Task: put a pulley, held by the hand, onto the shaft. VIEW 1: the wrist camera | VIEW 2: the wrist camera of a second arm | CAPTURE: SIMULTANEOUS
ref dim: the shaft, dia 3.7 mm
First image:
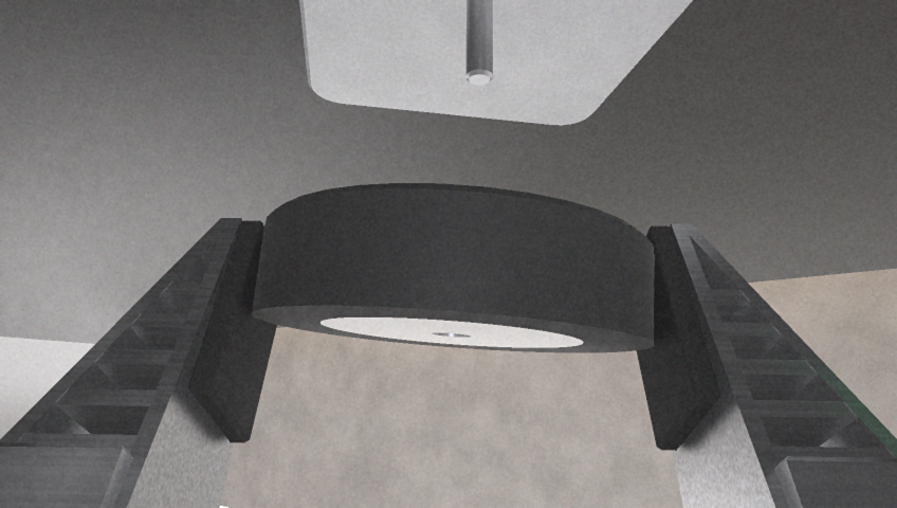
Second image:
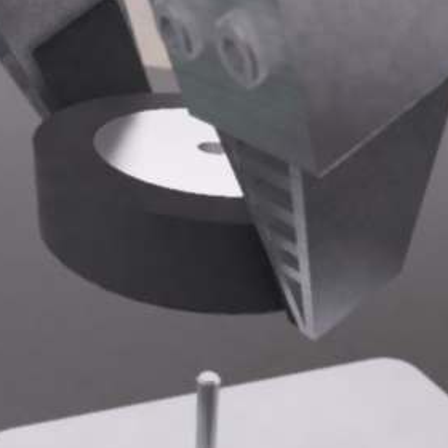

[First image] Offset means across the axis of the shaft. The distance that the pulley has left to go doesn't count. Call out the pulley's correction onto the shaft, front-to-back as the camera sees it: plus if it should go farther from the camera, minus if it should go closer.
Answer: +3.0 mm

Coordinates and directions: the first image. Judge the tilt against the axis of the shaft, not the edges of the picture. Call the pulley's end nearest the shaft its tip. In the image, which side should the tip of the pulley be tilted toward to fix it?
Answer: Left

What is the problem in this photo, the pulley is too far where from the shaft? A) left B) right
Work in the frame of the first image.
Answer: A

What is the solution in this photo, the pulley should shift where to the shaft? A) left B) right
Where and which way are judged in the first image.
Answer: B

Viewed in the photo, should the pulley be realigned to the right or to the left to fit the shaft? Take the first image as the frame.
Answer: Right
